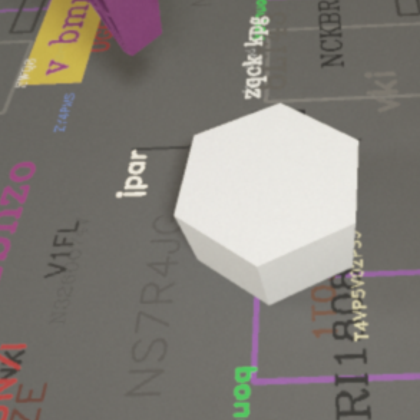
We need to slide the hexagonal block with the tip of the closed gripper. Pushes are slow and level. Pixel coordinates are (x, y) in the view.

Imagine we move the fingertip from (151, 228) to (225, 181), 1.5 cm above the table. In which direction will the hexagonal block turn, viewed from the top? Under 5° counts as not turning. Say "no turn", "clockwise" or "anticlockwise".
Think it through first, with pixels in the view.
In the view, it goes mostly right.
The center of mass is at (274, 202).
The push's line passes above the center of mass.
Pushing right, above the center of mass, turns it clockwise.
Answer: clockwise
